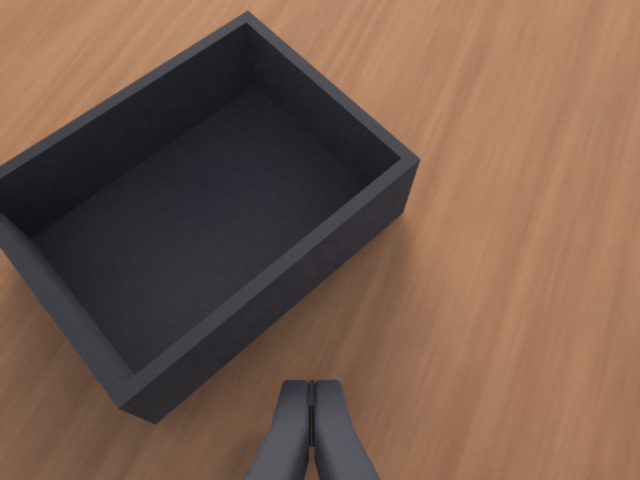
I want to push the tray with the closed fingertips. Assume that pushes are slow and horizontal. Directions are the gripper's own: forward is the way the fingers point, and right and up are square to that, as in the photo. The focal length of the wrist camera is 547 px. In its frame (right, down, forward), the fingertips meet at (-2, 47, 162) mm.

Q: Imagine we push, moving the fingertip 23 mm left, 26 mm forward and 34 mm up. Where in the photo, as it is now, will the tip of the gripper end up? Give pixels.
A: (242, 266)

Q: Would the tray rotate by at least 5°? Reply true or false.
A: false

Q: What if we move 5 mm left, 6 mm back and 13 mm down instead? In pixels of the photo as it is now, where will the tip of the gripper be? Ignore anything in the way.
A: (294, 453)
